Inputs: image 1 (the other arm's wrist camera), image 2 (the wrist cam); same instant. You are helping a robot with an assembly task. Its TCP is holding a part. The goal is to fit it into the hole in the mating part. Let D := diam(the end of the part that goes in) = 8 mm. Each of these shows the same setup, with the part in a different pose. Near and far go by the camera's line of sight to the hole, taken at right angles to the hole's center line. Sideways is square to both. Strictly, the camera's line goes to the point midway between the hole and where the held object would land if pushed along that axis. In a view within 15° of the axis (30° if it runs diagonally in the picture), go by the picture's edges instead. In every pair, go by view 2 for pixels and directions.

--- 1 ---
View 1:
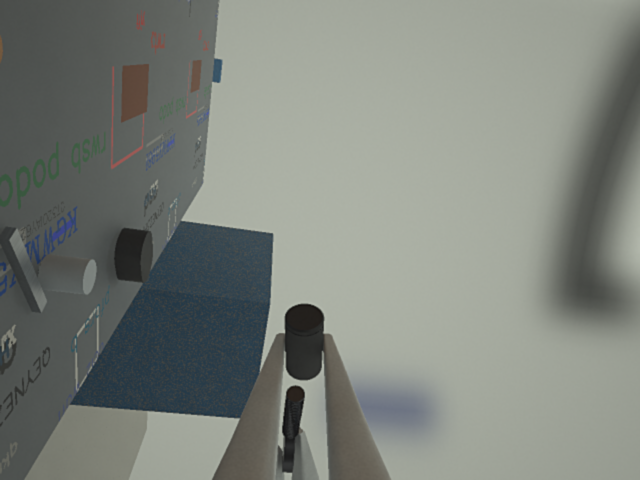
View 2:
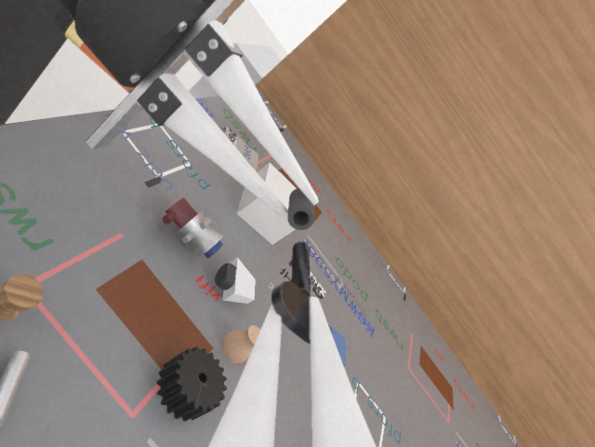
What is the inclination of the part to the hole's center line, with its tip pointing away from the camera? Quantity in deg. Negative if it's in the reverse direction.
-7
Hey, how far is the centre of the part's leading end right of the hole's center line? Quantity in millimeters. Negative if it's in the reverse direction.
0.1
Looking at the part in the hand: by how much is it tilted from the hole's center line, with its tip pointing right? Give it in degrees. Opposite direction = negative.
0
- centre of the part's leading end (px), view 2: x=300, y=247
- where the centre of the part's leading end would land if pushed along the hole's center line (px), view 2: x=301, y=227
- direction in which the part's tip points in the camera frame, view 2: [0.01, -0.54, 0.84]
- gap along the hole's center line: 21.9 mm

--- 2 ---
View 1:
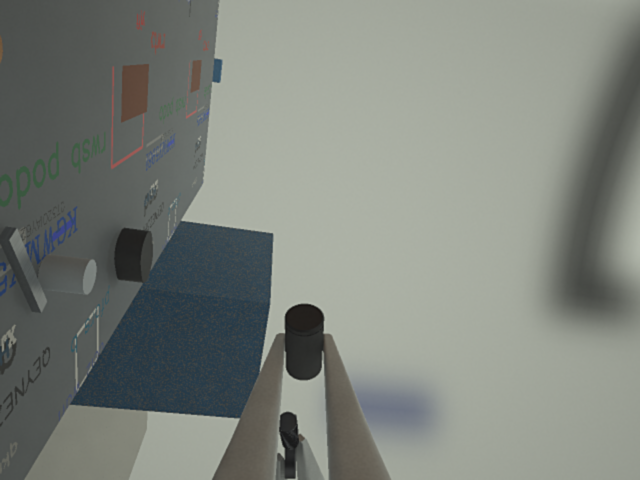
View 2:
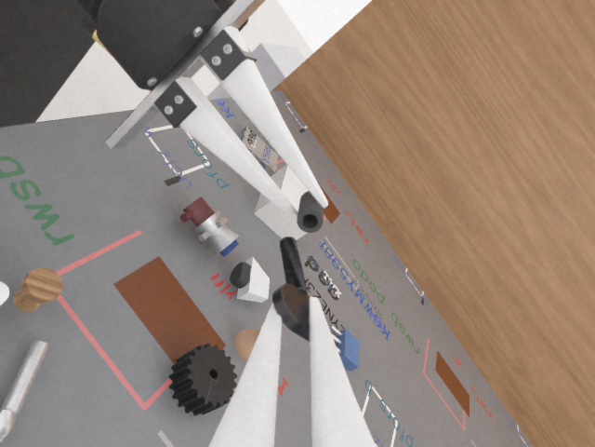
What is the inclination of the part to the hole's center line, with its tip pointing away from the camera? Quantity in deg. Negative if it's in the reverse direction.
-11
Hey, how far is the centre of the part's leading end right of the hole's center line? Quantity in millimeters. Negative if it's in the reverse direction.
-9.1
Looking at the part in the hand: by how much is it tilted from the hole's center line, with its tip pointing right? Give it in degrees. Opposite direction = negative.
-14
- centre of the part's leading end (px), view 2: x=287, y=242
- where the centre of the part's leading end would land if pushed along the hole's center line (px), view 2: x=292, y=219
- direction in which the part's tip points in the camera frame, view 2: [-0.15, -0.61, 0.78]
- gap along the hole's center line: 25.3 mm

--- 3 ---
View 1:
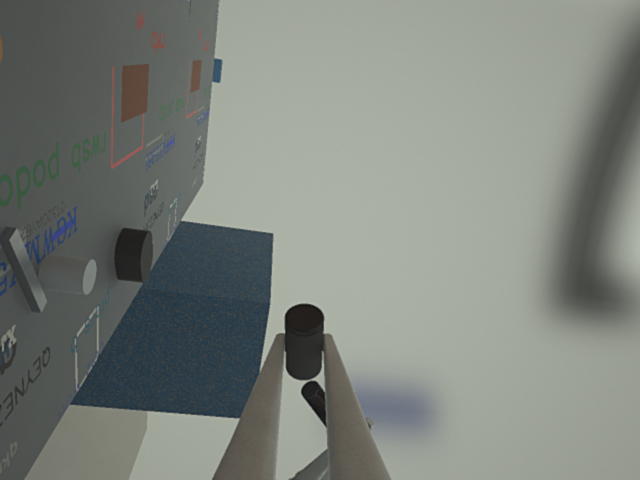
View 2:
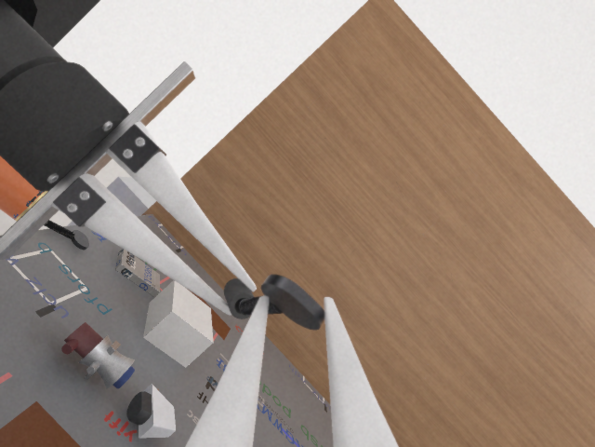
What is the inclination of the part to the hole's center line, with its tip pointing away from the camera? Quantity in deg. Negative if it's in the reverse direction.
12
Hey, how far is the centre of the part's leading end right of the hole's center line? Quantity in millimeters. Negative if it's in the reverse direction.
1.3
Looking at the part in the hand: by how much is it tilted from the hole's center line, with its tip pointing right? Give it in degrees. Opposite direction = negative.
-23
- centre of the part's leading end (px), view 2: x=246, y=306
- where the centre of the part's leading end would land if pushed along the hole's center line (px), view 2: x=243, y=299
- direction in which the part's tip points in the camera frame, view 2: [-0.53, 0.20, 0.83]
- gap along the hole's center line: 10.5 mm

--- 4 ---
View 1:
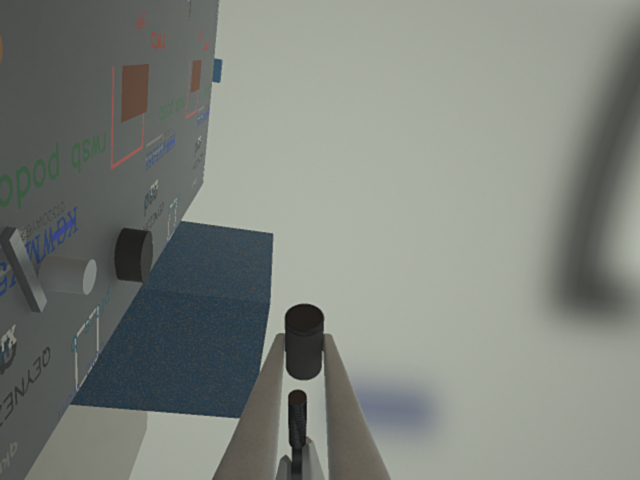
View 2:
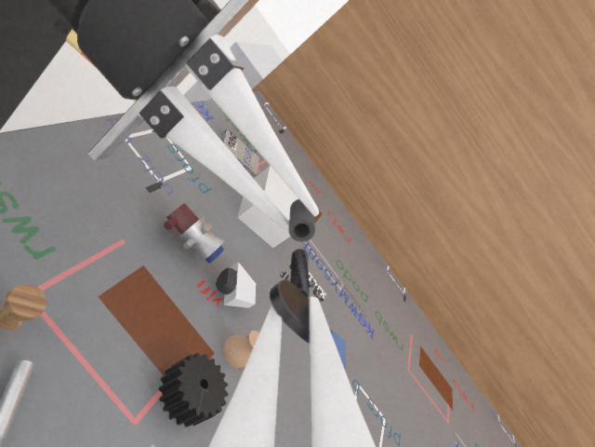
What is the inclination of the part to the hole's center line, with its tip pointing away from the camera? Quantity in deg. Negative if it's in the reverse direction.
0
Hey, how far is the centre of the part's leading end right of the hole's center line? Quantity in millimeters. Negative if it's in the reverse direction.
-0.9
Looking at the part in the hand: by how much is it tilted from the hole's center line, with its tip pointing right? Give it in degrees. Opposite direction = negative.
0
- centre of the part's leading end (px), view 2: x=299, y=255
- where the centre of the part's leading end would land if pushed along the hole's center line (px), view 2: x=300, y=234
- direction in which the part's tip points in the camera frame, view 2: [0.01, -0.44, 0.90]
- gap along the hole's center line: 20.9 mm

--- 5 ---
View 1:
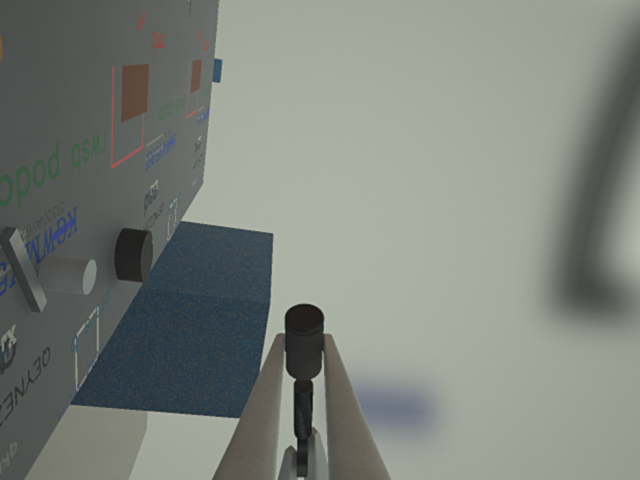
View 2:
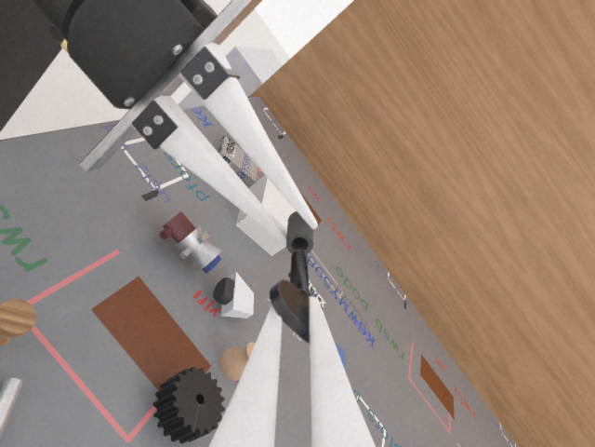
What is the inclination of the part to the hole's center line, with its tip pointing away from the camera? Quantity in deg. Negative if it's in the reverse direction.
0
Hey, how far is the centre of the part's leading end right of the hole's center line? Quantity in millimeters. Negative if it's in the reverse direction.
0.0
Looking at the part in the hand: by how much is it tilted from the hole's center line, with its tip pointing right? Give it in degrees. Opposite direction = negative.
0
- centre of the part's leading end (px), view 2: x=299, y=256
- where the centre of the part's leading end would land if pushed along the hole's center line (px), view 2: x=299, y=244
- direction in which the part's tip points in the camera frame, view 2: [0.01, -0.43, 0.90]
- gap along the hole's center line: 11.3 mm
